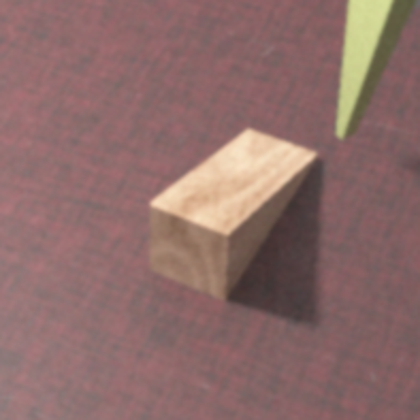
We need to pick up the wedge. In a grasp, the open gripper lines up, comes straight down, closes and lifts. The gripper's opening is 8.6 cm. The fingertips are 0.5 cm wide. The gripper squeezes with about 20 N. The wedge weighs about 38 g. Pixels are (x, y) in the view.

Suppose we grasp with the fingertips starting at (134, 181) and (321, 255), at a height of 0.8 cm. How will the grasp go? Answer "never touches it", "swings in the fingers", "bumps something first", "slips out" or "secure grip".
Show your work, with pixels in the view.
Way in: clear.
The fingers overlap it by 1.9 cm from their tips.
Width at the pads: 3.2 cm
Once gripped, the pads press on it head-on.
Weight: about 38 g
Center of mass: (224, 210), 0.1 cm horizontally from the middle of where it's gripped
The pads can hold that.
Answer: secure grip
